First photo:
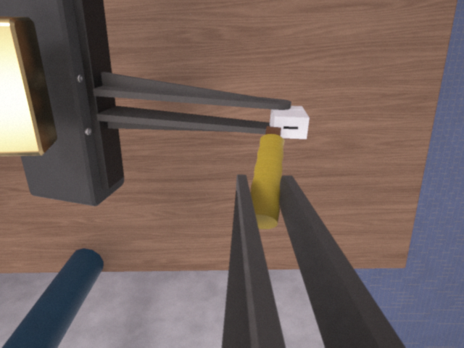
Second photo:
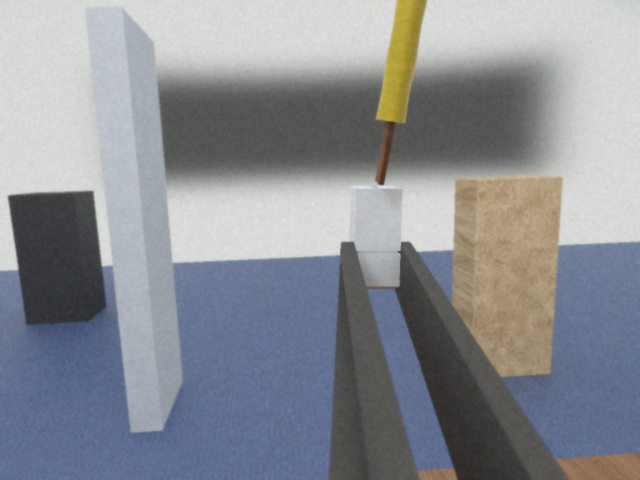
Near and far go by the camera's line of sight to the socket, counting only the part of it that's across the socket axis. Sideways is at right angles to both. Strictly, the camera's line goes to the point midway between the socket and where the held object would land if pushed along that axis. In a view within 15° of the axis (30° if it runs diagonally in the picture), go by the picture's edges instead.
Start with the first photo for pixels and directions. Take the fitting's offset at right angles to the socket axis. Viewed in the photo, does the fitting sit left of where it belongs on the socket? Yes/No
Yes

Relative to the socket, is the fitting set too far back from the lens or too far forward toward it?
Too far forward toward the lens, 3.8 mm.

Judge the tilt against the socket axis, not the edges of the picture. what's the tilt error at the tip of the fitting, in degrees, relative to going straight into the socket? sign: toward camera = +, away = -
+4°

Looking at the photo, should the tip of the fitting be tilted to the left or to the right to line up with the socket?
To the left.

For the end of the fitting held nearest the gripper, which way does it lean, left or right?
left

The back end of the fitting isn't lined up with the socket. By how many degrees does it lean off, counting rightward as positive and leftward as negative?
-9°
